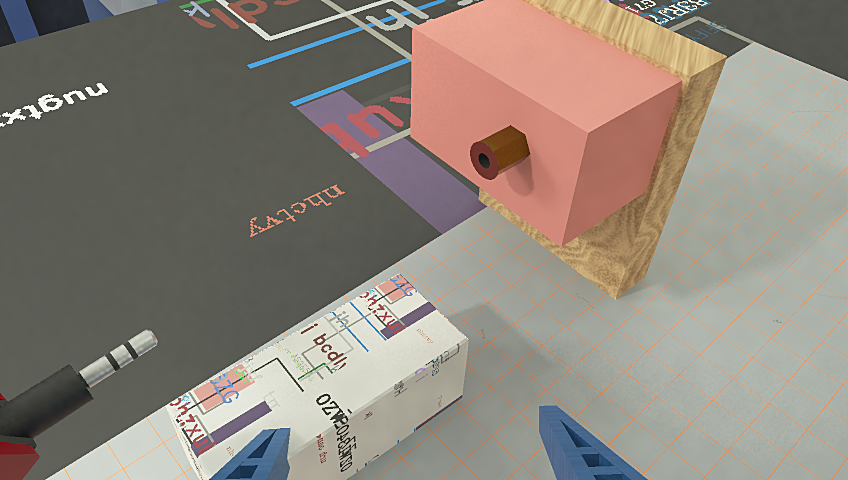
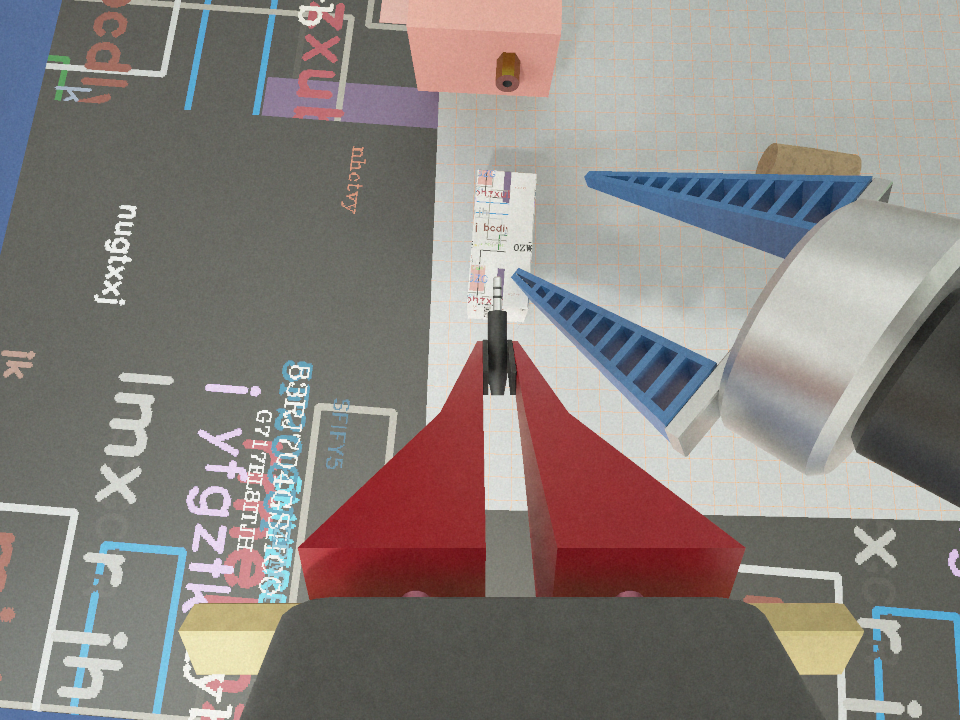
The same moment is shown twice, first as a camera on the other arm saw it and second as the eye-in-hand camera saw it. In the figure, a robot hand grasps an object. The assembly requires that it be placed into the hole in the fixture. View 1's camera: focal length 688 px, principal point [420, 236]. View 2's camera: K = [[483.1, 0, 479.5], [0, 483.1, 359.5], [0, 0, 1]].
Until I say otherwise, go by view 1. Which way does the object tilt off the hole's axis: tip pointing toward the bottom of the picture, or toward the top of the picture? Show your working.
Tip at [153, 335]
20 mm back along its center line: [48, 402]
If it were straight, that would be at [43, 394]
The difference has a component of 9.7 px toward the bottom of the picture
At about 5.83 px/mm, that's 9.7 / 5.83 = 1.7 mm
Its rear end leans asin(1.7 / 20) = 5° that way, so its tip points toward the top of the picture
Answer: Up
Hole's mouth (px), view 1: [484, 160]
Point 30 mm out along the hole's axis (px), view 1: [387, 212]
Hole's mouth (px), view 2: [507, 83]
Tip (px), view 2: [497, 277]
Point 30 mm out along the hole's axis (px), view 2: [503, 149]
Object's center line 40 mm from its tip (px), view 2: [497, 378]
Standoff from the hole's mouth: 84.8 mm
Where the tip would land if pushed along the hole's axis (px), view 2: [507, 83]
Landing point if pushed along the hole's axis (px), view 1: [483, 160]
